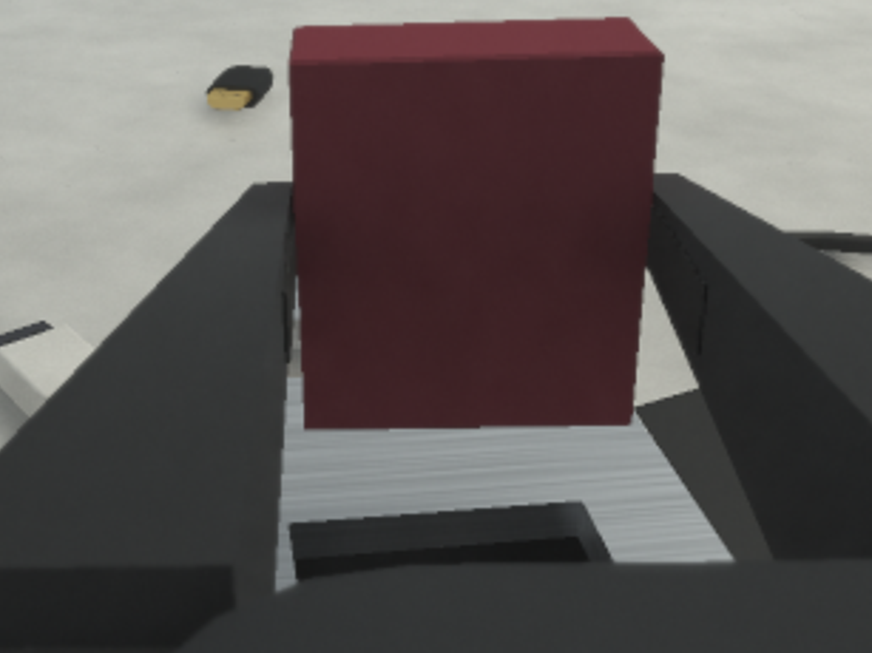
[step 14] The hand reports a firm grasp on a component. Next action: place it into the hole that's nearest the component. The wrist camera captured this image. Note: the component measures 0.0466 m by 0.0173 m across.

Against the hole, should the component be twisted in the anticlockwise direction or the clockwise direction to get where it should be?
anticlockwise

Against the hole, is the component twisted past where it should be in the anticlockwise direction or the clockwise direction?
clockwise

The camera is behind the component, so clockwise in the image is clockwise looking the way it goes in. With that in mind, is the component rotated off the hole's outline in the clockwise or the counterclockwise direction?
It's rotated off in the clockwise direction.

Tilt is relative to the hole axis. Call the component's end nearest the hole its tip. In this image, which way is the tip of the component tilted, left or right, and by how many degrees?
Right, 2 degrees

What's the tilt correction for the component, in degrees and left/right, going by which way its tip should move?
2° left

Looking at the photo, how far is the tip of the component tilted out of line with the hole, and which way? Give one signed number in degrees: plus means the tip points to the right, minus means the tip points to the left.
2°

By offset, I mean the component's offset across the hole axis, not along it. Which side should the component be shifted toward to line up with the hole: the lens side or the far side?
the lens side

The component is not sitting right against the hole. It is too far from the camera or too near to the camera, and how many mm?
Too far from the camera, by 8.5 mm.

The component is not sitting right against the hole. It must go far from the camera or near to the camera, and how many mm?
Near to the camera, by 8.5 mm.
